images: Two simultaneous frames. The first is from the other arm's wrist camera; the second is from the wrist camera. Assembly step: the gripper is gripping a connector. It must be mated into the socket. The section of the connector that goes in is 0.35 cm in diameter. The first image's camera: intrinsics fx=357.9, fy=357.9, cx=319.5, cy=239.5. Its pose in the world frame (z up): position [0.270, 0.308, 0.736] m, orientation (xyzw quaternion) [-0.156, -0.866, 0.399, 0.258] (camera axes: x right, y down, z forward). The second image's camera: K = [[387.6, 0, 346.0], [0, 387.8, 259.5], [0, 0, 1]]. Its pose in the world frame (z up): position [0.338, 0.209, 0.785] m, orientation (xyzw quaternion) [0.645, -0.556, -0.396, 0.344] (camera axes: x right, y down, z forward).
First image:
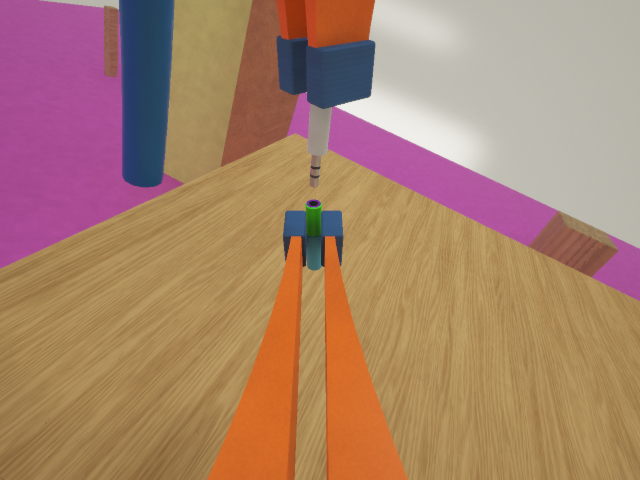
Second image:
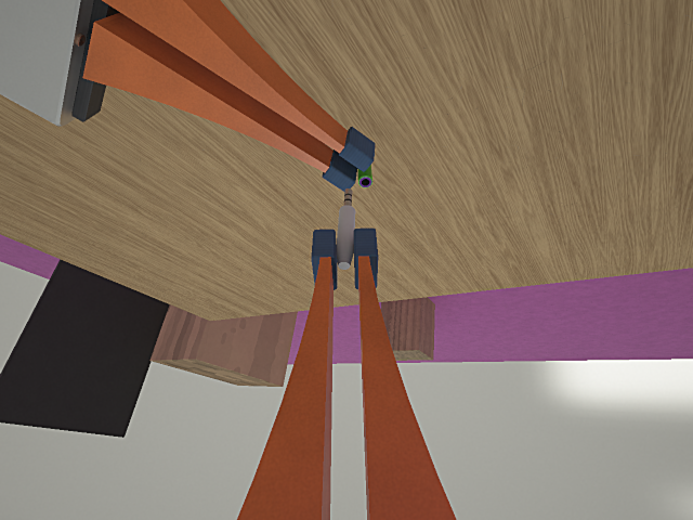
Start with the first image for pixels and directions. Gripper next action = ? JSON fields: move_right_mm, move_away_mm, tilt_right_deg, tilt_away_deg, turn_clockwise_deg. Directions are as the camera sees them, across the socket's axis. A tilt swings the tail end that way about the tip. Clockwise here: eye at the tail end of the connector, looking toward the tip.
{"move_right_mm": -0.2, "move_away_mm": 10.2, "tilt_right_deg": -5, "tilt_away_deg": 0, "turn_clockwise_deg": 0}
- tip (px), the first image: [313, 185]
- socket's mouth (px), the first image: [313, 203]
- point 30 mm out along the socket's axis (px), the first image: [312, 135]
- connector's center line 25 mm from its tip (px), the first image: [319, 120]
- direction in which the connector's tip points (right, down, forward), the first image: [-0.09, 0.78, 0.62]
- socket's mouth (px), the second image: [365, 182]
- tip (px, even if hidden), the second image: [348, 190]
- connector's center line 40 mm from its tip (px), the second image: [344, 256]
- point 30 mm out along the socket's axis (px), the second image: [368, 221]
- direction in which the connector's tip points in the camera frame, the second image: [0.04, -0.76, 0.64]
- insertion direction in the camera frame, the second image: [-0.01, -0.71, 0.70]
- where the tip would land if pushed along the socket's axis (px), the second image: [348, 172]
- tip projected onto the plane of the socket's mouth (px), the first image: [314, 217]
